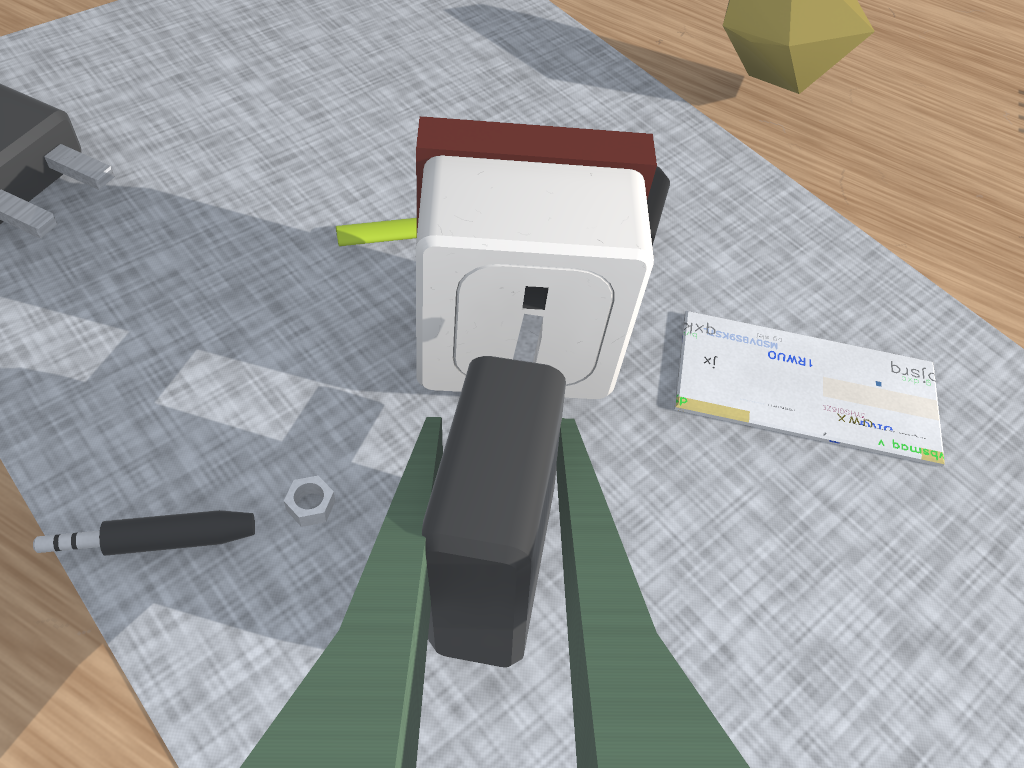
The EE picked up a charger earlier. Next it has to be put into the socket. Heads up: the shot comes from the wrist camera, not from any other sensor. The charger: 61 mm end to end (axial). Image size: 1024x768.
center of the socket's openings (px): (529, 331)
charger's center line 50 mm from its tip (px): (485, 558)
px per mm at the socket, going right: 4.5
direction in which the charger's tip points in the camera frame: [0.18, -0.74, 0.65]
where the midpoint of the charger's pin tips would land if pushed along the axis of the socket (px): (531, 338)

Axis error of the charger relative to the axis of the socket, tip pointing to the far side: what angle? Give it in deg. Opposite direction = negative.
6

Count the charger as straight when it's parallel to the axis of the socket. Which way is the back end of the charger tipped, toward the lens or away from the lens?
Toward the lens

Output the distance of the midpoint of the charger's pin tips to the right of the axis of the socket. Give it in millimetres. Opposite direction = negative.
0

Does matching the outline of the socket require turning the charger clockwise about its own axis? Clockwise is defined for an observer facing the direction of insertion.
yes

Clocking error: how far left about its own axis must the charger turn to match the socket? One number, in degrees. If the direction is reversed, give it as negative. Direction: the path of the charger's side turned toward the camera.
-4

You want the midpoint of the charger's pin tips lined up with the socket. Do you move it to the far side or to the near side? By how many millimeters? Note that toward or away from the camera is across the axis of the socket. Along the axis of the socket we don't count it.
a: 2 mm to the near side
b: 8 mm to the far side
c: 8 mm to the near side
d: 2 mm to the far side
a

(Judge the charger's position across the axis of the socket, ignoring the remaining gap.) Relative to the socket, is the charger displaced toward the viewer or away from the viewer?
Away from the viewer

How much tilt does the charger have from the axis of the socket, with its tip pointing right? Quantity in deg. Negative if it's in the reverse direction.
10
